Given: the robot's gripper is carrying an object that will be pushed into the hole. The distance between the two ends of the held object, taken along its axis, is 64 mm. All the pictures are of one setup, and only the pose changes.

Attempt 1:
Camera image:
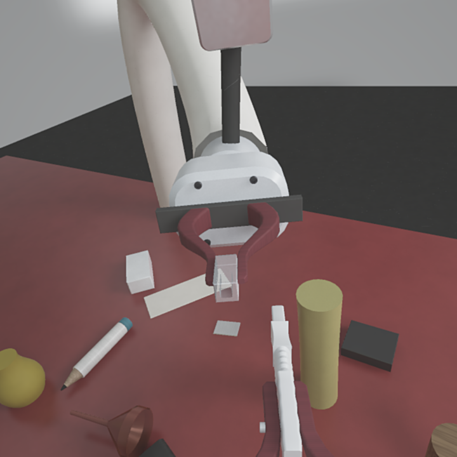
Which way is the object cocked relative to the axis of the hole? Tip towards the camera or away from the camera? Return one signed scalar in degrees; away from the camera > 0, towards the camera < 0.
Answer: -1.3
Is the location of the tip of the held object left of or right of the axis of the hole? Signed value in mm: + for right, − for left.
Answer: 22
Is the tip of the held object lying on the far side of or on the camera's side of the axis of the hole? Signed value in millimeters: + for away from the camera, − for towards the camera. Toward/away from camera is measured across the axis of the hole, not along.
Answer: 9
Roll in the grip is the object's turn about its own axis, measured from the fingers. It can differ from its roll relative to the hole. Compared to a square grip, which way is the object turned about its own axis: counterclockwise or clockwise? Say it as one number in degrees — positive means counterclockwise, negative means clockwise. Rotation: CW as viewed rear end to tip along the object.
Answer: 1.6
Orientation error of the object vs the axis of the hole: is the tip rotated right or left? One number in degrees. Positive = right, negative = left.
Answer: 1.8
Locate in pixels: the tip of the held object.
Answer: (277, 309)
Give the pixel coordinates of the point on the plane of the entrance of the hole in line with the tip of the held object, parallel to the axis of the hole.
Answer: (277, 307)

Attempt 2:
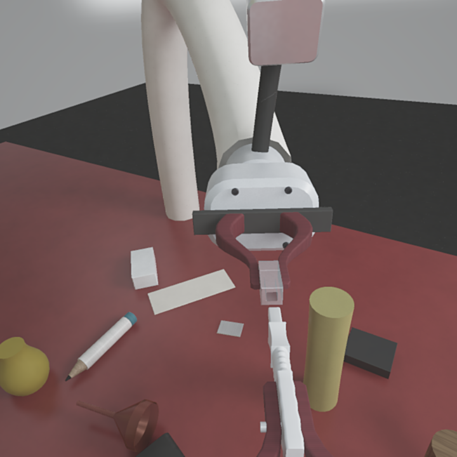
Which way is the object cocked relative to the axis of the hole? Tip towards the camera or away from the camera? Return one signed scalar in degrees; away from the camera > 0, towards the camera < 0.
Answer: 0.0
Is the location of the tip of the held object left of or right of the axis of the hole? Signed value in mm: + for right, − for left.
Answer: 0
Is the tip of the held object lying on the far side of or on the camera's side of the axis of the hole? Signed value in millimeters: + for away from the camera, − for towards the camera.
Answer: 0
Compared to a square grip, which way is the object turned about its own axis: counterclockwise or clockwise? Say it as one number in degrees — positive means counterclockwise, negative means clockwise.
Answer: 0.0
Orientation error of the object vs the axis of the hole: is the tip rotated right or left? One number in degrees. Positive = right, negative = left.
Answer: 0.0
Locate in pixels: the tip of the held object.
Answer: (274, 311)
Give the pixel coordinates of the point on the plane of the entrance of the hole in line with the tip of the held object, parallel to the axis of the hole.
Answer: (271, 296)

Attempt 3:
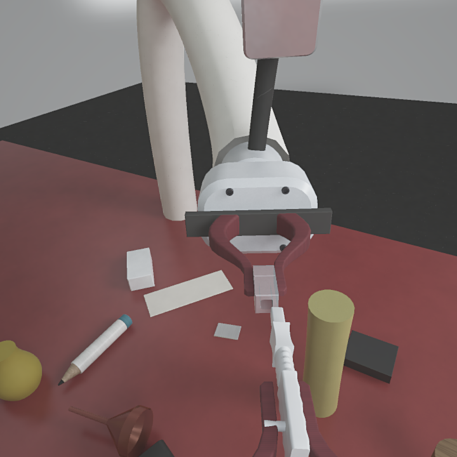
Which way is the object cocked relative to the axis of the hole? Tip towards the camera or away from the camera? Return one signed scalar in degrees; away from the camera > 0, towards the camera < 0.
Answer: 0.0
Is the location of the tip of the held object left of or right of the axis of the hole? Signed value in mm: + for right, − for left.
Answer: 4
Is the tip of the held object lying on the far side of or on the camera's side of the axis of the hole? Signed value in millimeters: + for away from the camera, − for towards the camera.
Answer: 4
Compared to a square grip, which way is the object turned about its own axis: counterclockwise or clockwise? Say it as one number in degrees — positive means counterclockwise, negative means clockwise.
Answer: -5.5
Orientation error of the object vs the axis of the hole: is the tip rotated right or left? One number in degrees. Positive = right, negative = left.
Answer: 0.0
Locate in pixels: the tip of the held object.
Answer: (276, 311)
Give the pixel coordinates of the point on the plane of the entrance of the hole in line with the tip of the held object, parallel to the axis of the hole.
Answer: (276, 311)

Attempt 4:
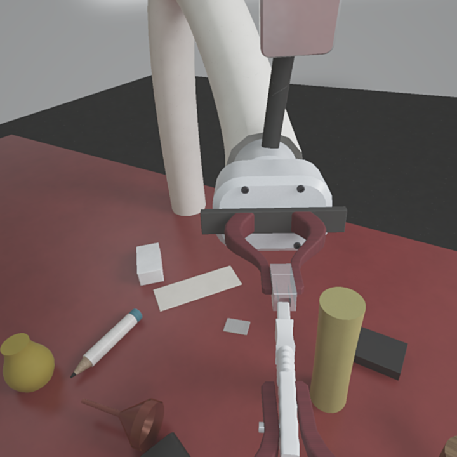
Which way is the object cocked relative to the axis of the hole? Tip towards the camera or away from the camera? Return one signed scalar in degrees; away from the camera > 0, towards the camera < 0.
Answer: -3.2
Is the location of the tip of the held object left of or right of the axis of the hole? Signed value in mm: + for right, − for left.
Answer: -1
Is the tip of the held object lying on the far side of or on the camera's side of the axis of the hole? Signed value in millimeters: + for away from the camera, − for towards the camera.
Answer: 0
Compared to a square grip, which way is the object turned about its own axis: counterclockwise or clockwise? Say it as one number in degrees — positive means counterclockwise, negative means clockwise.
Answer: 0.2
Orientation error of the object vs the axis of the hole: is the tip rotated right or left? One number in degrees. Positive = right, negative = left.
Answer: 4.2
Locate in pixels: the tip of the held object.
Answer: (283, 306)
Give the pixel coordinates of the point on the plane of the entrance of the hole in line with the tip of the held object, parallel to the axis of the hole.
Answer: (282, 302)

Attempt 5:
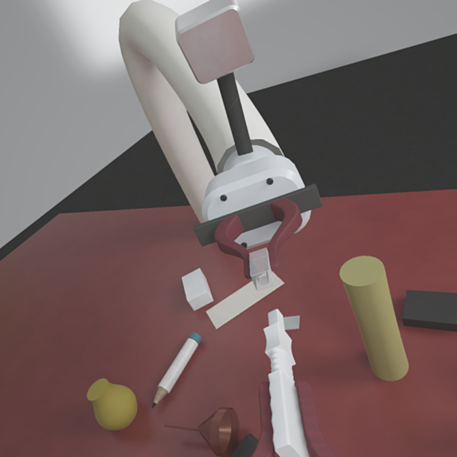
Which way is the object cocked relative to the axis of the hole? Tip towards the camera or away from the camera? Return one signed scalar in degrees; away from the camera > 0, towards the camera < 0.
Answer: 1.7
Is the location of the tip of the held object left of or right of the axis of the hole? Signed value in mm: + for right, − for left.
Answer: 4
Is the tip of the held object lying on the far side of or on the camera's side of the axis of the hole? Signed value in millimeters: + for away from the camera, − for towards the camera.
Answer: -1
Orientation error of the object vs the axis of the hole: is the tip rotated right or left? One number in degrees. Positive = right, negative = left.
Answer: 0.5
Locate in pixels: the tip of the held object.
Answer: (275, 314)
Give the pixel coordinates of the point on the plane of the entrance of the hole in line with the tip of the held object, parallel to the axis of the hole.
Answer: (270, 279)

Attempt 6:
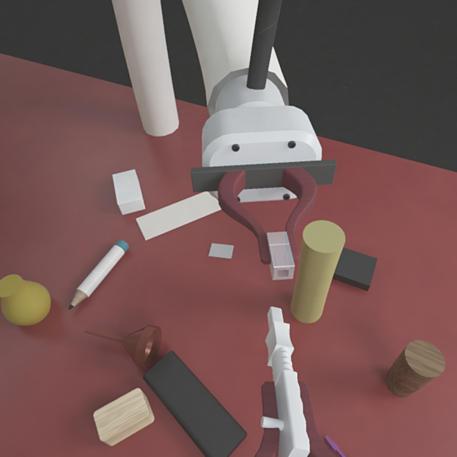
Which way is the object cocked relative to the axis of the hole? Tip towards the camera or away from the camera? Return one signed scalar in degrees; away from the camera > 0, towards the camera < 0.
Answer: 17.1
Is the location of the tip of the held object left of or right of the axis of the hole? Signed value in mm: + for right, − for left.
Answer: -7
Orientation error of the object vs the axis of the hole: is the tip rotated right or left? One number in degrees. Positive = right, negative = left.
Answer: 0.8
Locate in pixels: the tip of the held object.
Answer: (274, 311)
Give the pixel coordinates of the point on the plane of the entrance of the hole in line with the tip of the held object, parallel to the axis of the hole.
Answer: (268, 275)

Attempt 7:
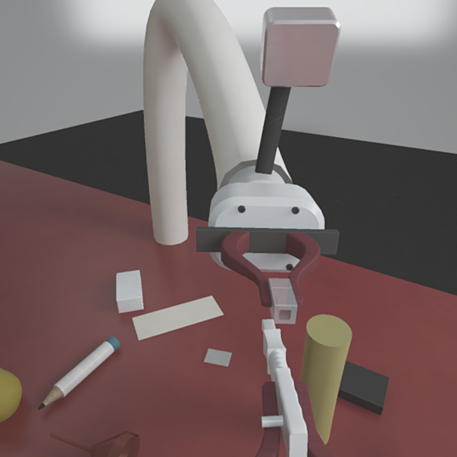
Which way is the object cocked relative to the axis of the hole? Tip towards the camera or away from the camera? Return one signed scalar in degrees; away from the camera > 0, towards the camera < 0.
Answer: 4.7
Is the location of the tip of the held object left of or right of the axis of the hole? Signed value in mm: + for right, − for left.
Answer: -8
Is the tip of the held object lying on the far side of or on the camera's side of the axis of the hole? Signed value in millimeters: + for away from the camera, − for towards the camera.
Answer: 3
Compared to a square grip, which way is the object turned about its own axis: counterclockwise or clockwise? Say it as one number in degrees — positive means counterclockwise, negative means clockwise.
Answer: 0.3
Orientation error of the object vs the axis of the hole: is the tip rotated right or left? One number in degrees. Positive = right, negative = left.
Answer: -2.6
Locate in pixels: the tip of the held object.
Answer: (267, 324)
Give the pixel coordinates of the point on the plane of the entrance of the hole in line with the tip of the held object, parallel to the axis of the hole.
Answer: (267, 323)

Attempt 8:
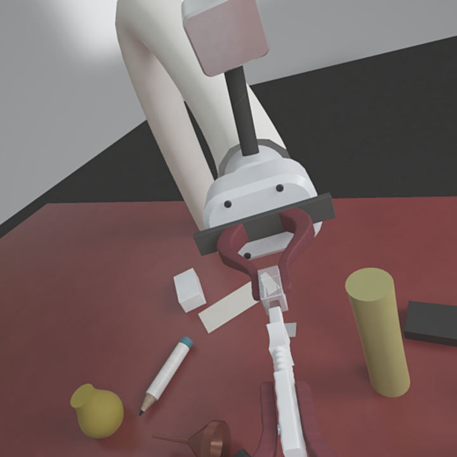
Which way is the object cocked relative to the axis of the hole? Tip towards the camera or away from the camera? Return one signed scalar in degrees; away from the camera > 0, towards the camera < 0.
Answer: 0.0
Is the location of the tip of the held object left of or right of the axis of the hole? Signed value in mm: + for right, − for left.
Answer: 0
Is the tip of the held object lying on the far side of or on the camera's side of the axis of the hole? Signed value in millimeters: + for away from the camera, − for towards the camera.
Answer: 0
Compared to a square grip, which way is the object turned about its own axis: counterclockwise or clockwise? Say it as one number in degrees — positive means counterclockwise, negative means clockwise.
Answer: 17.0
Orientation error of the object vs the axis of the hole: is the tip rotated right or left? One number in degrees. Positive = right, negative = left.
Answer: 0.0
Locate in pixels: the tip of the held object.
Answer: (275, 311)
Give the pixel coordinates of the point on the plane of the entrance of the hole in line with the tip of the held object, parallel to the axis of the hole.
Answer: (274, 305)
